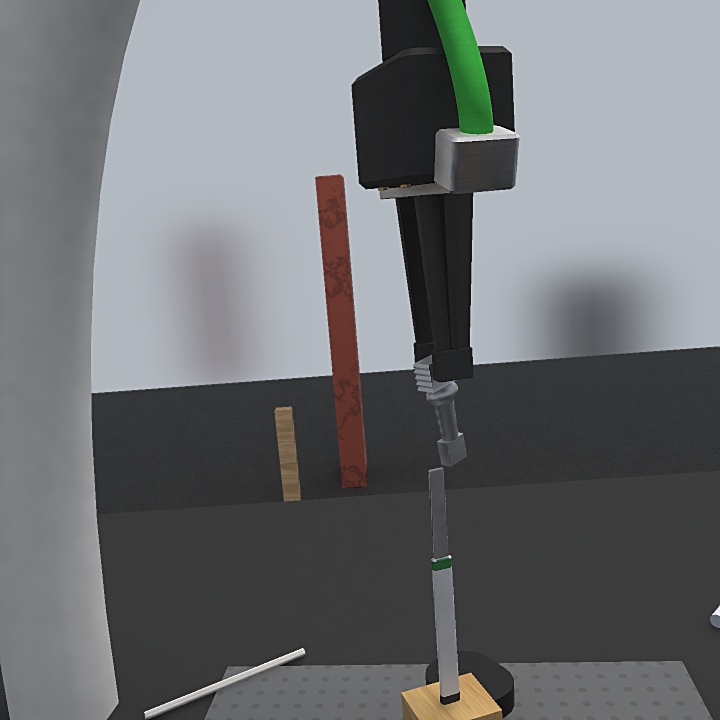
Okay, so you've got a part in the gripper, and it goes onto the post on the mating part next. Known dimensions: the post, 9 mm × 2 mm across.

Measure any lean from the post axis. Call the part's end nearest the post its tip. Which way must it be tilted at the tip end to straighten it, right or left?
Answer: left
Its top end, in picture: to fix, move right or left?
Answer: right
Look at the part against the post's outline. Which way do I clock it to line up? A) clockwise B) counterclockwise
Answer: A
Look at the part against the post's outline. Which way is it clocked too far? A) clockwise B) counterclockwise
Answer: B
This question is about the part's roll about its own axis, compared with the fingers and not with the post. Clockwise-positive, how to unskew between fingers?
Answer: +24.7°
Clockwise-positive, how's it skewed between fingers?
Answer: -24.7°
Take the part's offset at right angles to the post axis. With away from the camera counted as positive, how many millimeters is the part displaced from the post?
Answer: 5.1 mm
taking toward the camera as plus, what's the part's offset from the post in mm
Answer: -5.1 mm
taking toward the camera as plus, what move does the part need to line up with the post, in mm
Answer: +5.1 mm
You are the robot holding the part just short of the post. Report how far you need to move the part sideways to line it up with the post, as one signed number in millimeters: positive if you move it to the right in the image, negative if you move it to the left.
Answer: -10.3 mm
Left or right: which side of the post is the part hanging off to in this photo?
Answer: right
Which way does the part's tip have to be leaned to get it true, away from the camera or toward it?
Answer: Toward
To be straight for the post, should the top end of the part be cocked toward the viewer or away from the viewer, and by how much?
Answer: Away from the viewer, 5.6°
